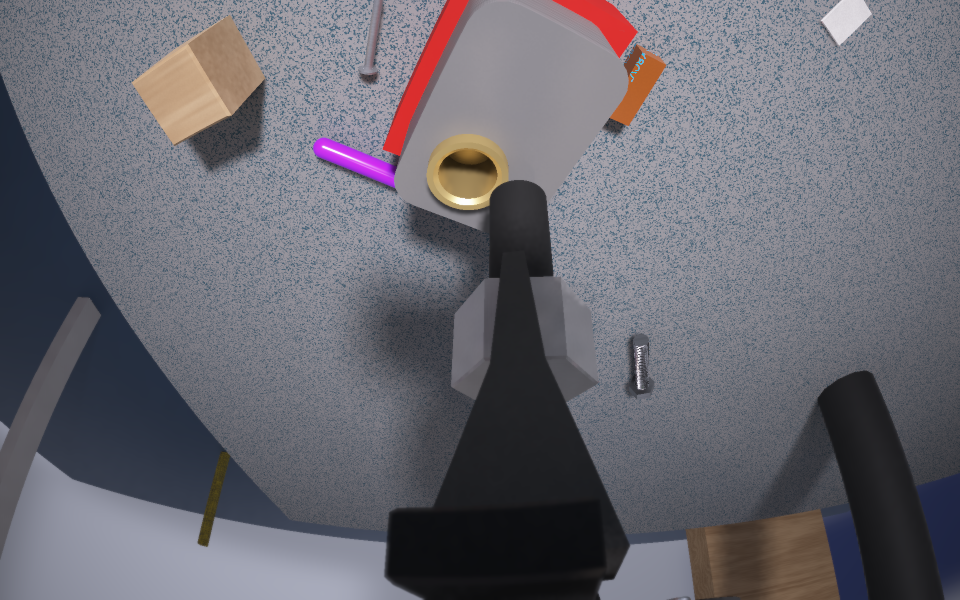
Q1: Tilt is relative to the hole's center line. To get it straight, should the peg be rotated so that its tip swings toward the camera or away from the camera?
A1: Away from the camera
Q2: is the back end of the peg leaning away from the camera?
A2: yes
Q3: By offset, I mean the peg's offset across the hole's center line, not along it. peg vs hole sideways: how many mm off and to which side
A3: 15.5 mm, right
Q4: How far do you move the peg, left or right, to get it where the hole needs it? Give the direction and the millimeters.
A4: 15.5 mm left
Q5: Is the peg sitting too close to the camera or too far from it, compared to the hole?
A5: Too close
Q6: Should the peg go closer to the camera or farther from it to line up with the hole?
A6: Farther
